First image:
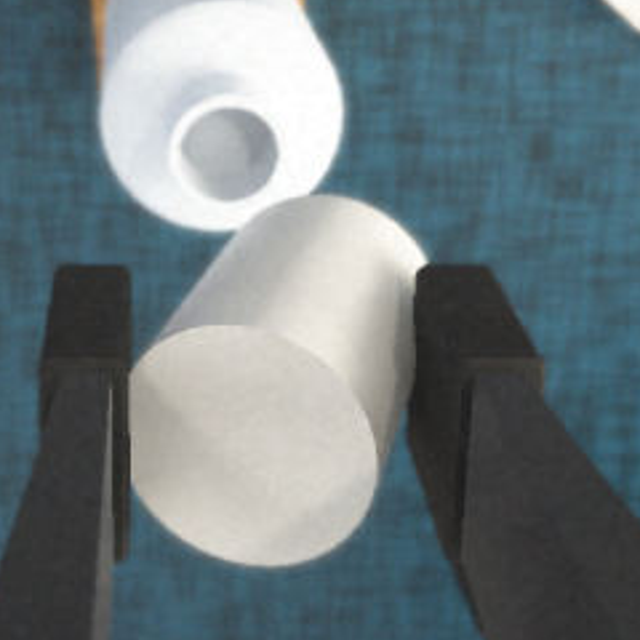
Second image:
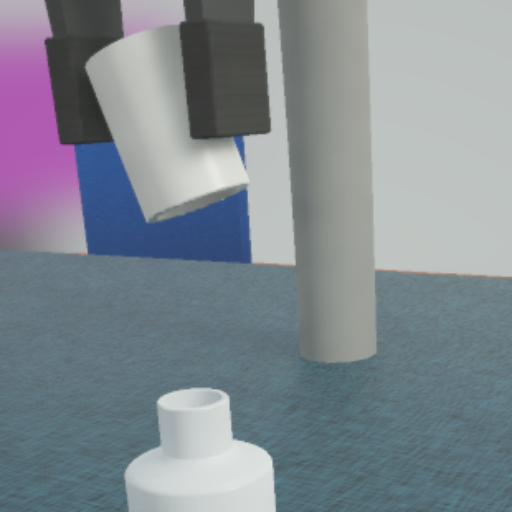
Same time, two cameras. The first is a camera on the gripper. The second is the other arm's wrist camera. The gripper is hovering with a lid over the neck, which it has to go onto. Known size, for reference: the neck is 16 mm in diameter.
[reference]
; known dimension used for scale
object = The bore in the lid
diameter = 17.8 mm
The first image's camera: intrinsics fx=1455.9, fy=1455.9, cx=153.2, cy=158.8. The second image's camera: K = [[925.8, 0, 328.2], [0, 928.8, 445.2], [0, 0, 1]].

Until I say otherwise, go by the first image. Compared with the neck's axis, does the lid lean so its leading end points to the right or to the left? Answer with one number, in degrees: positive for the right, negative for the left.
20

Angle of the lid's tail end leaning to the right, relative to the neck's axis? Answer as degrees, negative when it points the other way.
-20

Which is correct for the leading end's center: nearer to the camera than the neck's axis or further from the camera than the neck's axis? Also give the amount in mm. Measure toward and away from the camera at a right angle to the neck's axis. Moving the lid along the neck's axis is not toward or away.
Further, 3.0 mm

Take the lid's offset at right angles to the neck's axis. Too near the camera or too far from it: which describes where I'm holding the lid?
Too far from it.
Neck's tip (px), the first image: (228, 154)
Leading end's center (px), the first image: (326, 296)
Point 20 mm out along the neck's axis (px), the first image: (240, 209)
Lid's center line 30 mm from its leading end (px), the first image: (246, 441)
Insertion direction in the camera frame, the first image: [-0.02, -0.32, 0.95]
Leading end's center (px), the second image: (198, 203)
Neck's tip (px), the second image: (192, 398)
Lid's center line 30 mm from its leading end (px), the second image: (141, 55)
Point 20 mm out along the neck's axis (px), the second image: (184, 309)
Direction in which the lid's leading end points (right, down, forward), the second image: [0.35, 0.92, 0.19]
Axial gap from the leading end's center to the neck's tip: 42.5 mm
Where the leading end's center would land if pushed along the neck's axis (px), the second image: (215, 403)
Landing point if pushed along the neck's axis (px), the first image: (282, 162)

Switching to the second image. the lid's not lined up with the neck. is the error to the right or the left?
to the right

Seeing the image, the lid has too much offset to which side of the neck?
The right
